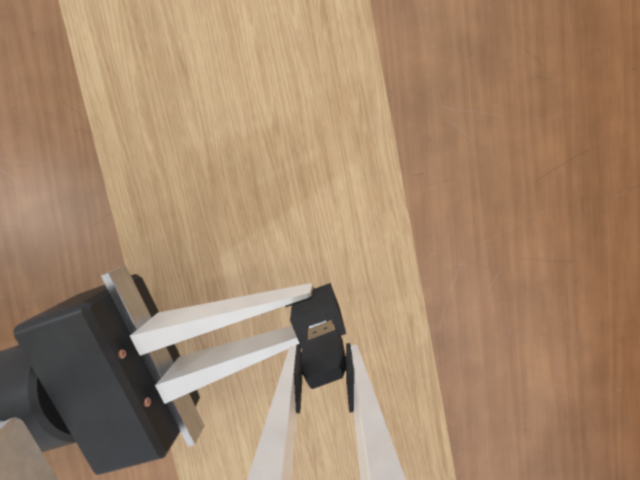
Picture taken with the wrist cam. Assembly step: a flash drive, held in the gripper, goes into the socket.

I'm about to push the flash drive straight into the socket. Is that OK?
Not yet. Tilt the flash drive's rear end 4° toward the viewer, pivoting on its tip. Shift the flash drive 1.4 mm to the left and 9.2 mm away from the viewer. Then guide it straight in.
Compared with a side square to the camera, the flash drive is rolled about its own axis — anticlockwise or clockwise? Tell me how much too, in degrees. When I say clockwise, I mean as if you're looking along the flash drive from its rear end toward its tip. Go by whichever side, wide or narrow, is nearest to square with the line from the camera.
anticlockwise, 18°
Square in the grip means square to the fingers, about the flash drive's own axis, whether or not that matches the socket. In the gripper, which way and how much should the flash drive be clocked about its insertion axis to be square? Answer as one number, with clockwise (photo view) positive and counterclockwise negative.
21°
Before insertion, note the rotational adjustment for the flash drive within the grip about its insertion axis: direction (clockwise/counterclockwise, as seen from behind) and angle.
Clockwise, 21°
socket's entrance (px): x=318, y=327
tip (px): x=321, y=328
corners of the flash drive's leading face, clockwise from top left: x=307, y=328, x=331, y=319, x=334, y=327, x=311, y=336
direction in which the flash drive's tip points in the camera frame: [-0.03, -0.25, 0.97]
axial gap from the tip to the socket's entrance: 21.5 mm
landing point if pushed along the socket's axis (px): x=319, y=310
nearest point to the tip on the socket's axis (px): x=319, y=346
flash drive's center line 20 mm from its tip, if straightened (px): x=323, y=349
